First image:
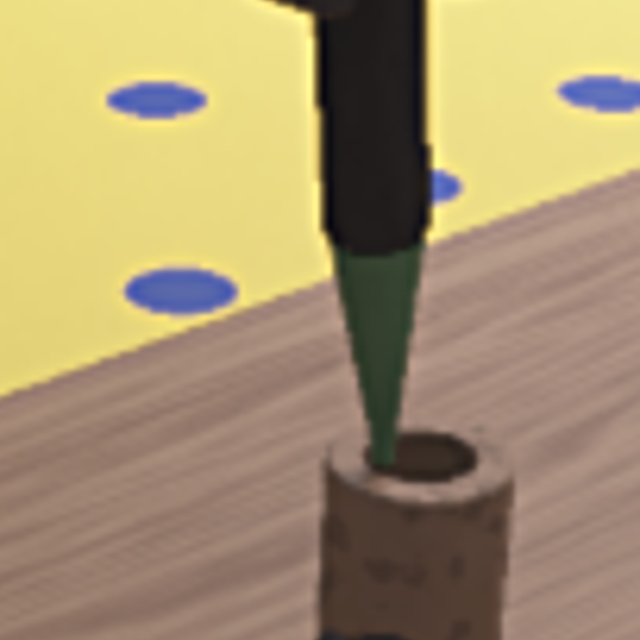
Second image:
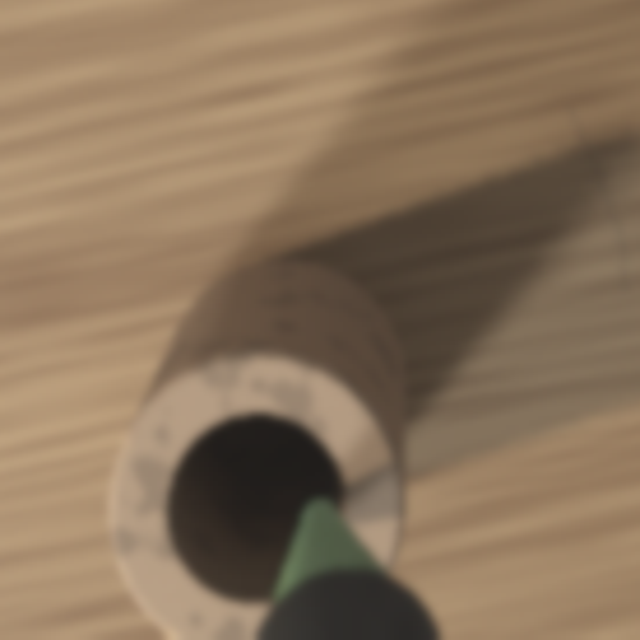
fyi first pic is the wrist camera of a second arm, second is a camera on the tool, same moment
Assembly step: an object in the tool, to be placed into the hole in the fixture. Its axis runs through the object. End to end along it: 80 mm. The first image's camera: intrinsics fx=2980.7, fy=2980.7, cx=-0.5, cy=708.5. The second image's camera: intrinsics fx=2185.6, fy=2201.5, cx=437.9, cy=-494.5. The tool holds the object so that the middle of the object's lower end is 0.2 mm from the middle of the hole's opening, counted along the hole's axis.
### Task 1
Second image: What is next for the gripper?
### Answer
Swing the object's tail end 5 degrees to the left, pivoting on its tip. Shift the object 4.2 mm to the left. Then push it straight in.
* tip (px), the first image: [383, 461]
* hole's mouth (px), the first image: [420, 456]
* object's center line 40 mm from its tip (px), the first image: [372, 101]
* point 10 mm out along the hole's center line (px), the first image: [426, 369]
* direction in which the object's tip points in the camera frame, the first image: [0.10, 0.82, 0.57]
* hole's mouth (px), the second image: [257, 507]
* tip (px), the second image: [320, 515]
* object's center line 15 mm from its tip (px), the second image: [333, 595]
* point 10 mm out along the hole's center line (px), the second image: [246, 557]
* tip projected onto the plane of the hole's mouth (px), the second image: [320, 514]
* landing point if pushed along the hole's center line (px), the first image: [383, 463]
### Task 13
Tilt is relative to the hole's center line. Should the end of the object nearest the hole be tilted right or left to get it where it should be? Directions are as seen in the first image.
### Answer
left
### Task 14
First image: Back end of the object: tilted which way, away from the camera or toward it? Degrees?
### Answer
Toward the camera, 3°
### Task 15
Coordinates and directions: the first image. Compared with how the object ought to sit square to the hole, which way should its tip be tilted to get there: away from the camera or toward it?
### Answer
Toward it
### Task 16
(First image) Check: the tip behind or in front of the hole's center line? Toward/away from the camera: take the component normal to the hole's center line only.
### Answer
in front
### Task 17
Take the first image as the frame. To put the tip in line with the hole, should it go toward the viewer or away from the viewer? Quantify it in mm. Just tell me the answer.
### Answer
away, 2.1 mm
